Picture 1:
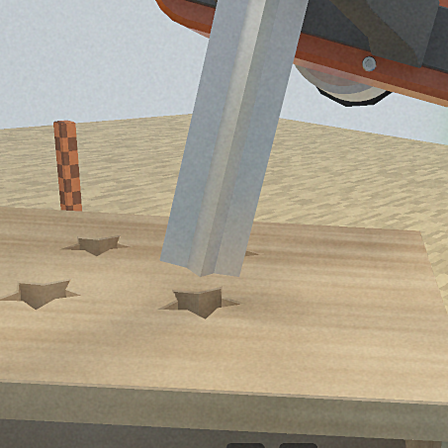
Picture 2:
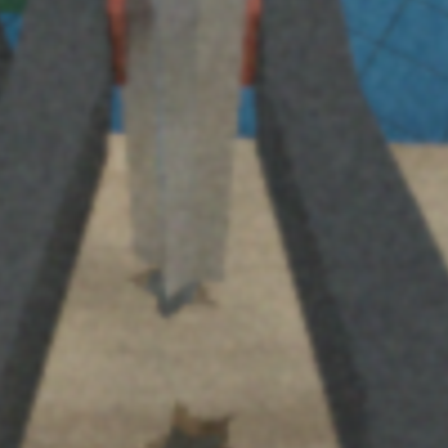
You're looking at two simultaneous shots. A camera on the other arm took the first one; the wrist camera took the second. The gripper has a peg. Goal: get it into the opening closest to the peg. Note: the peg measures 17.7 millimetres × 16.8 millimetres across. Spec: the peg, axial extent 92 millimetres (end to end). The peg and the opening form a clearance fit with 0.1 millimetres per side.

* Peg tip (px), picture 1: (200,265)
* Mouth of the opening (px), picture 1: (200,301)
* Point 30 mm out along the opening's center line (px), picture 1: (198,172)
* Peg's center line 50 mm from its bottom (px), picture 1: (252,42)
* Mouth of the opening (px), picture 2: (174,281)
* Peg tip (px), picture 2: (183,257)
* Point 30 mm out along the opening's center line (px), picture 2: (207,189)
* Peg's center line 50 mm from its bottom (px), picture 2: (184,109)
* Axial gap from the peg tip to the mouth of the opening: 9 mm
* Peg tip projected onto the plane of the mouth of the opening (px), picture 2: (174,281)
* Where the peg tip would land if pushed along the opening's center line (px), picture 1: (200,301)
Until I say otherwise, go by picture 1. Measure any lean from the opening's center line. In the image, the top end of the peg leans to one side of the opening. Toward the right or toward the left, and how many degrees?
Toward the right, 13.4°
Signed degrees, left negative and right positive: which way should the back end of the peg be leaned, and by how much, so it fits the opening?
-13.4°
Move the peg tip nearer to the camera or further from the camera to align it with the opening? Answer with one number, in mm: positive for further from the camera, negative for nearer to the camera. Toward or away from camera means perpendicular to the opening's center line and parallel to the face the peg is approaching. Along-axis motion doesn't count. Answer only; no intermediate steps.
0
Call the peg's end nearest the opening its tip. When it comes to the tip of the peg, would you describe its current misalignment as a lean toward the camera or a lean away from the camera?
Toward
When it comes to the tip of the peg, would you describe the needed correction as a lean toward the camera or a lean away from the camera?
Away
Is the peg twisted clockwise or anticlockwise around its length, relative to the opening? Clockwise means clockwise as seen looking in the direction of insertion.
Clockwise
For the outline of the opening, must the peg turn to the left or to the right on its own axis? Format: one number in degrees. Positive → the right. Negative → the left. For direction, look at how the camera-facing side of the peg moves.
6.2
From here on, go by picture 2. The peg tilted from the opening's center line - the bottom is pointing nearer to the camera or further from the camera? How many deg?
Further, 11.5°
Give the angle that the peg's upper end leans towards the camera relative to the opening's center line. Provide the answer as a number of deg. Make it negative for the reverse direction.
11.5
